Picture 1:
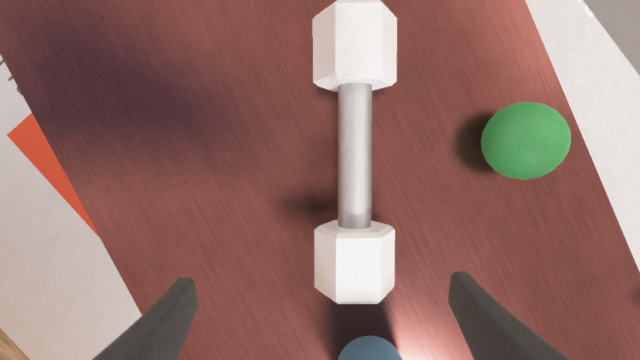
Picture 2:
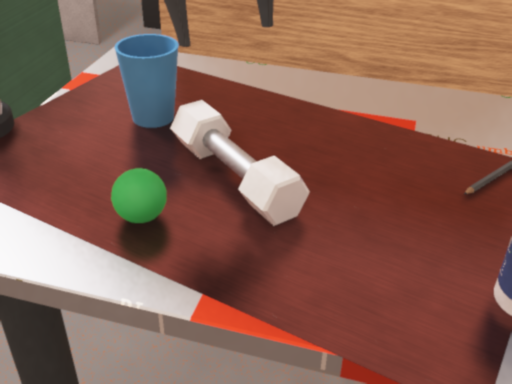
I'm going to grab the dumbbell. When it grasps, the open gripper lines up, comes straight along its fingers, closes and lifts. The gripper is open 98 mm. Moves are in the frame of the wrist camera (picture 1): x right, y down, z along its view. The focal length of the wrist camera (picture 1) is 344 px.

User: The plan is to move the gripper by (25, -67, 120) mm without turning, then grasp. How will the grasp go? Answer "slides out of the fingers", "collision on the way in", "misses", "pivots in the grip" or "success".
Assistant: success
